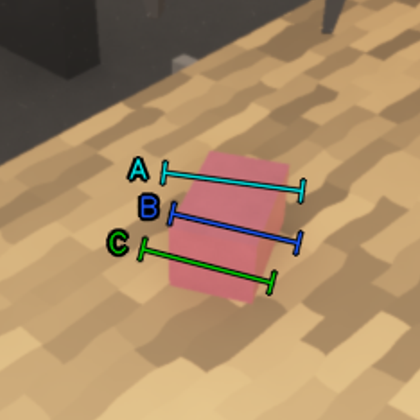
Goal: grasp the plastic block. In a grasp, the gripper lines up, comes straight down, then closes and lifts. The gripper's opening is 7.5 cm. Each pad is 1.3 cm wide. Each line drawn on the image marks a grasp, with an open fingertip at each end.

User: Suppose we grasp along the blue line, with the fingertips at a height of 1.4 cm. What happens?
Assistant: It's held firmly, and lifts cleanly.
